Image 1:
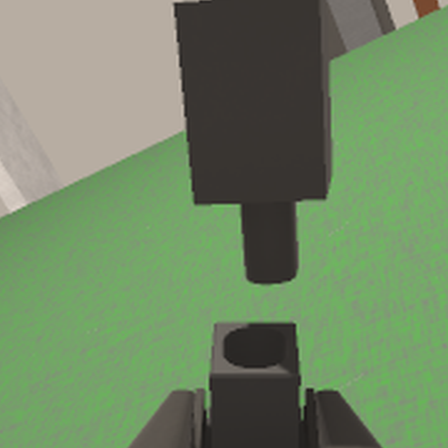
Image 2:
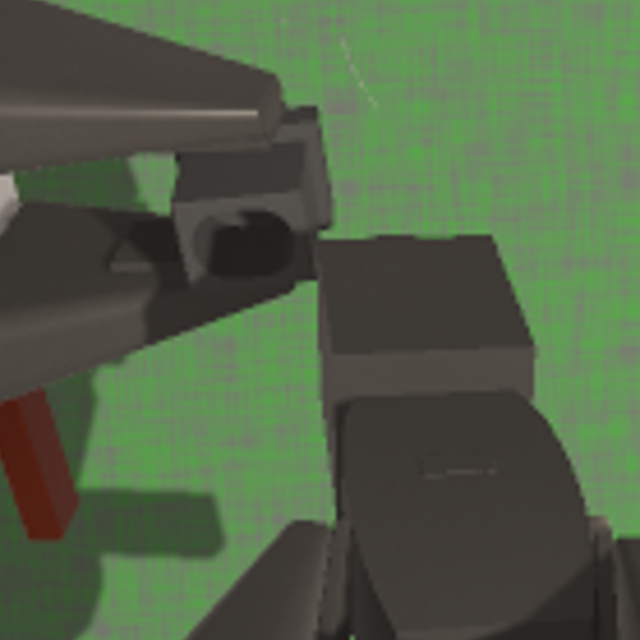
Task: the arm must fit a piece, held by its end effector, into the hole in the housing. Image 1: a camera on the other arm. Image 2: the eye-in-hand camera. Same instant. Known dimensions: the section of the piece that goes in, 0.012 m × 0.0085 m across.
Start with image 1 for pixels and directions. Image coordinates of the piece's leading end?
[272, 273]
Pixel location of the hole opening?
[255, 346]
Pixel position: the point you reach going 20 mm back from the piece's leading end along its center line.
[264, 148]
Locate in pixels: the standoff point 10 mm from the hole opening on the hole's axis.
[255, 284]
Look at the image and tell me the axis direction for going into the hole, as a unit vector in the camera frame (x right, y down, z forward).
[0.00, 0.86, 0.51]
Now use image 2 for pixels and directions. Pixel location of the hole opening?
[244, 244]
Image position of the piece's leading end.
[391, 265]
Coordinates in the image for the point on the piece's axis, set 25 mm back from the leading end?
[415, 360]
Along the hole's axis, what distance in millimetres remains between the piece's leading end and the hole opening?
4 mm
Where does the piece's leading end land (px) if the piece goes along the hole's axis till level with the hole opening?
[391, 250]
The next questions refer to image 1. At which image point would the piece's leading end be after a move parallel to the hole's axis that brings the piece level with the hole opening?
[272, 294]
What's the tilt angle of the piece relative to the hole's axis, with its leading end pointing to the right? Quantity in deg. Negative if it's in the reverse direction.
4
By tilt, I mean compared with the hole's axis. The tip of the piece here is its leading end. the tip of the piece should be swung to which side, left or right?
left
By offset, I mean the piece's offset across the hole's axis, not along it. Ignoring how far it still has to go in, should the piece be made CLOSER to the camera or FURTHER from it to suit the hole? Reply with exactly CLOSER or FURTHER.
CLOSER
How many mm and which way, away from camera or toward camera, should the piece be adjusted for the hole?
18 mm toward the camera.
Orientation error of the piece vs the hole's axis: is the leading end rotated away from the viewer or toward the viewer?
toward
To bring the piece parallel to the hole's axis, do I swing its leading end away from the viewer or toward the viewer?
away
